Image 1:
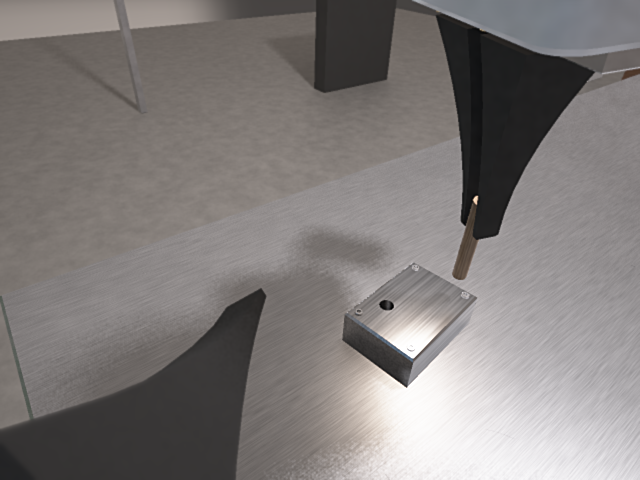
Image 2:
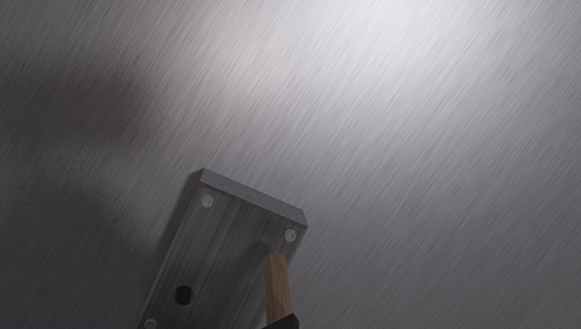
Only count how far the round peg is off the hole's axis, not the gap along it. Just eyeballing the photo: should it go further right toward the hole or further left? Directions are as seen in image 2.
It should go further left.

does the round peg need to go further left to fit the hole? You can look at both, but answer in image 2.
yes

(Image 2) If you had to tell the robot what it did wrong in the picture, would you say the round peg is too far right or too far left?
I'd say it's too far right.

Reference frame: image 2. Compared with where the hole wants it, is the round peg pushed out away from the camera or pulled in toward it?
Pulled in

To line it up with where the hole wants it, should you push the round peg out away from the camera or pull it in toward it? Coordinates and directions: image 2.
Push out

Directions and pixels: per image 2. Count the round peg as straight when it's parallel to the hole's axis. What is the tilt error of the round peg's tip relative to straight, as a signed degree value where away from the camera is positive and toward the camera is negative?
-11°

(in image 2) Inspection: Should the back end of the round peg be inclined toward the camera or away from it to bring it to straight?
The back end should be inclined 11° toward the camera.

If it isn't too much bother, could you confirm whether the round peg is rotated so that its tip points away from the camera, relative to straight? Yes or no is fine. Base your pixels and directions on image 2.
No
